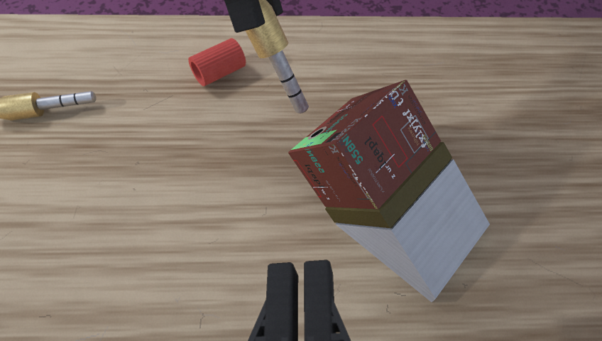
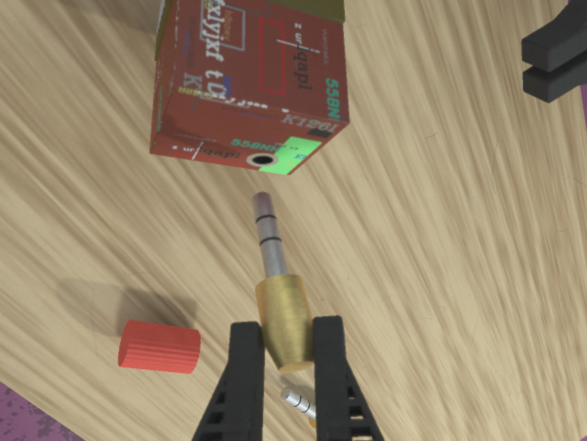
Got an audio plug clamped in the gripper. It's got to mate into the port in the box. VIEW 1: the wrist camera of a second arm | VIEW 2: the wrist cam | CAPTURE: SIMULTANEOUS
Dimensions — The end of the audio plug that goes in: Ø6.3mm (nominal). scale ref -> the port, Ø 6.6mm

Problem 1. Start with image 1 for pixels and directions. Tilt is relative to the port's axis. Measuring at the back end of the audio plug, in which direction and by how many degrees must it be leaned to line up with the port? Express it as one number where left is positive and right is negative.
+7°
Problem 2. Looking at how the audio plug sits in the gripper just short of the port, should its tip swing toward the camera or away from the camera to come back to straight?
Its tip should swing 17° toward the camera.
